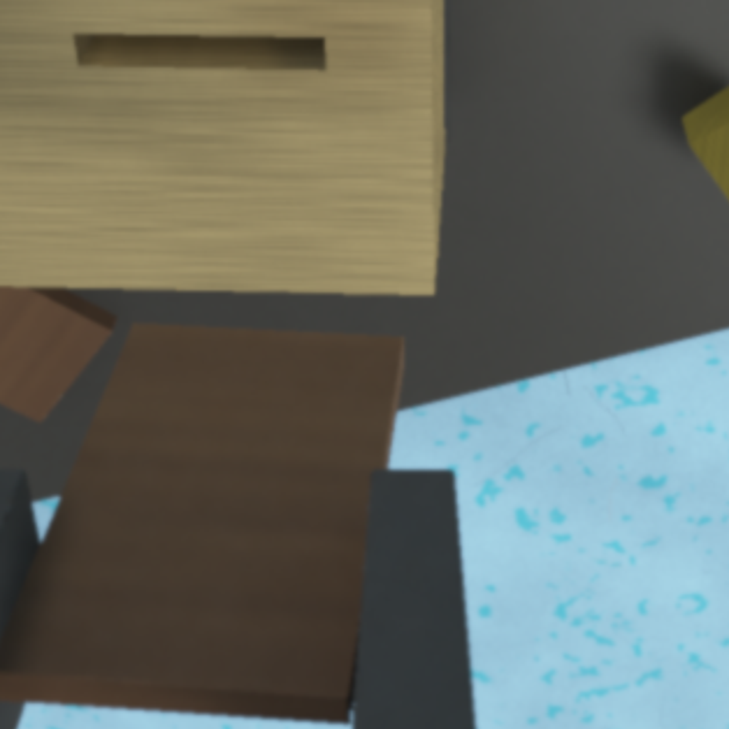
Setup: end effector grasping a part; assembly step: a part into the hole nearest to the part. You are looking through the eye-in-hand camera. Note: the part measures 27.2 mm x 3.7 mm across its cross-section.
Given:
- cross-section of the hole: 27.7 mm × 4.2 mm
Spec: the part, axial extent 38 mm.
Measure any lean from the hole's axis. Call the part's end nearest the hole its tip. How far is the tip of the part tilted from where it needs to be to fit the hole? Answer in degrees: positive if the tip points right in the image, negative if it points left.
+2°

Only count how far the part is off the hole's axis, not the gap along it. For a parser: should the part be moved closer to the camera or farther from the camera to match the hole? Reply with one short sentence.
It should be moved closer to the camera.

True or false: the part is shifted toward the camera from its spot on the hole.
False
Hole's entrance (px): (200, 51)
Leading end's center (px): (269, 342)
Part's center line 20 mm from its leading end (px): (223, 502)
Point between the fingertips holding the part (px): (207, 544)
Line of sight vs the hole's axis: 33°
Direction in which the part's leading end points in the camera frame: [0.07, -0.51, 0.86]
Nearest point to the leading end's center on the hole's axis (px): (145, 189)
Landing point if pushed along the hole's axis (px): (303, 191)
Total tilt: 2°
